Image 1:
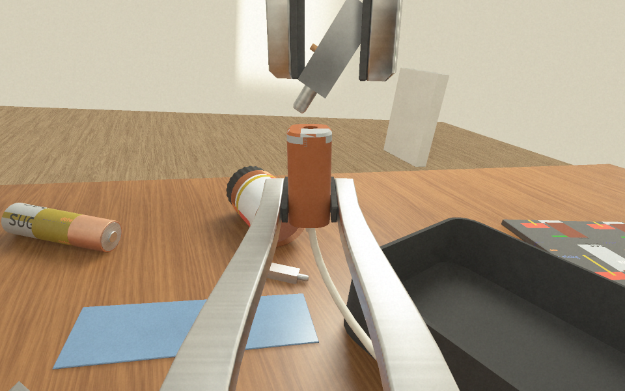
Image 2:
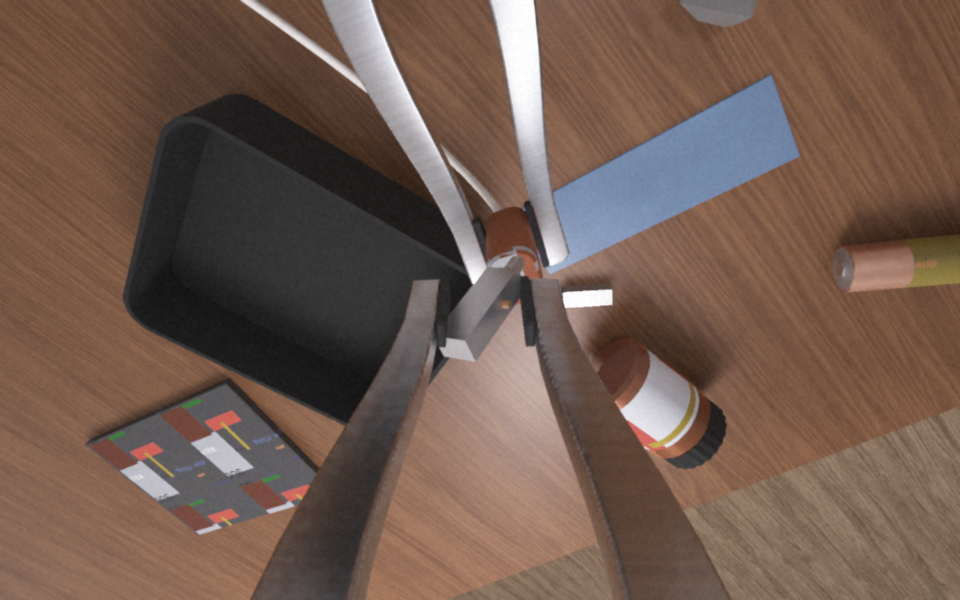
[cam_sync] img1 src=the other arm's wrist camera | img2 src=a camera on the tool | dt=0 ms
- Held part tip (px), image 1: (297, 110)
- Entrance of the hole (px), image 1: (310, 127)
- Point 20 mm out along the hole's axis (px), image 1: (310, 57)
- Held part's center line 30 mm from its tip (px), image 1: (361, 8)
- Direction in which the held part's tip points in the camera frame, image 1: [-0.55, 0.80, 0.25]
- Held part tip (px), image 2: (519, 260)
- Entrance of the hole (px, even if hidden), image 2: (516, 285)
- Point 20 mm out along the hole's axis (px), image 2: (521, 328)
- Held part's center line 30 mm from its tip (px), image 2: (455, 347)
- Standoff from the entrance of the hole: 6.8 mm
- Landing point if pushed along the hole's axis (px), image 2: (517, 248)
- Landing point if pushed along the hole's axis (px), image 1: (298, 134)
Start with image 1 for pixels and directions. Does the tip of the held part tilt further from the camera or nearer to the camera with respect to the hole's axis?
Nearer
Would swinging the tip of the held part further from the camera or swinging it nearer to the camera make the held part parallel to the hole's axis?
Further
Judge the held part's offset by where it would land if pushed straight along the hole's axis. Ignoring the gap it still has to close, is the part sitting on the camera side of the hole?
Yes
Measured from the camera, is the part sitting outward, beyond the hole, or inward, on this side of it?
Inward
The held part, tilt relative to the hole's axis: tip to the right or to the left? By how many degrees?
Left, 33 deg
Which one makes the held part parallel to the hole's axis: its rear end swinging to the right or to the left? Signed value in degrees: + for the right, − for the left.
-33
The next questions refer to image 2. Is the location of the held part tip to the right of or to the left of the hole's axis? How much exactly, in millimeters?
Right, 1.5 mm
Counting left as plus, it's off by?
-1.5 mm
